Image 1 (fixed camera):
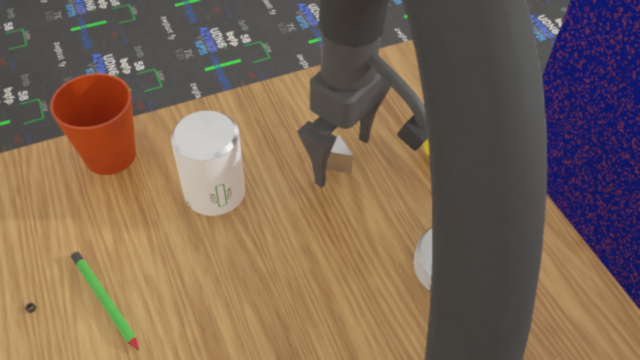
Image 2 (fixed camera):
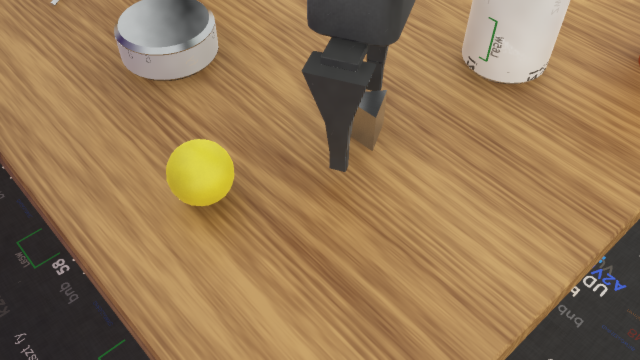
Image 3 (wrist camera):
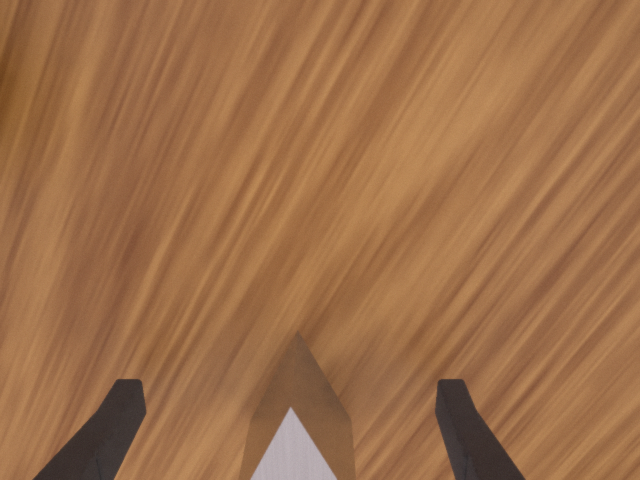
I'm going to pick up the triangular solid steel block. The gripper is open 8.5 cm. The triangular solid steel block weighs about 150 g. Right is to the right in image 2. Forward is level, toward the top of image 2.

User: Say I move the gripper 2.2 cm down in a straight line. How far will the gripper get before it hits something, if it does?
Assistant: About 1.0 cm
